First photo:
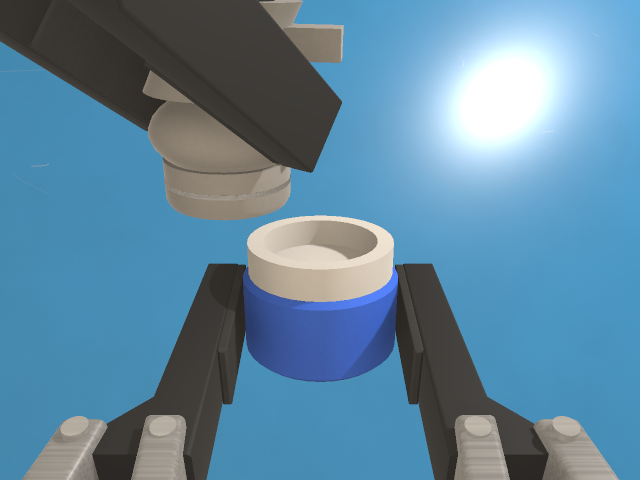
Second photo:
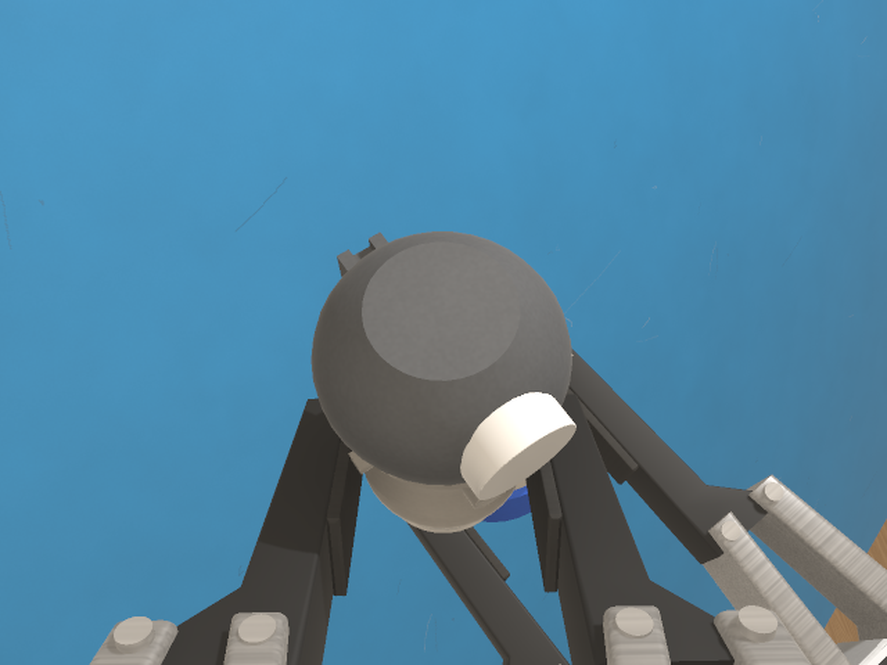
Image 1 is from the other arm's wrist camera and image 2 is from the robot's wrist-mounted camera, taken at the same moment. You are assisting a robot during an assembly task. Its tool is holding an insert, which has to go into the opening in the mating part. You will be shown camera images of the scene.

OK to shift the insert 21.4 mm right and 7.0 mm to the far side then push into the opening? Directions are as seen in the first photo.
No. Swing the insert's tail end 3° to the far side, pivoting on its tip. Then make that move, and slide it straight in.

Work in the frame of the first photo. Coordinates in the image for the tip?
[229, 198]

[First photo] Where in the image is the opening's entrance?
[320, 239]

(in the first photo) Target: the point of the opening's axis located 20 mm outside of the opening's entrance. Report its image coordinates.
[320, 161]

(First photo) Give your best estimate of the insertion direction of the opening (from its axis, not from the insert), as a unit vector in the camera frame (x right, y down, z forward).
[0.00, 0.93, 0.38]

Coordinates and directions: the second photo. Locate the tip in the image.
[443, 469]

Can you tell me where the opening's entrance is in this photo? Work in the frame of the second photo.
[491, 409]

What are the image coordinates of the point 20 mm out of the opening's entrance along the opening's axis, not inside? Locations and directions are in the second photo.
[492, 372]

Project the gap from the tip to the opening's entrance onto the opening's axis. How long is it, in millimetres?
13.4 mm

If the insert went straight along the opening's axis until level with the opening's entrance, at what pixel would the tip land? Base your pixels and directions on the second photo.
[446, 489]

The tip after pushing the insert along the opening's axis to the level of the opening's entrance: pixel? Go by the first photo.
[232, 252]
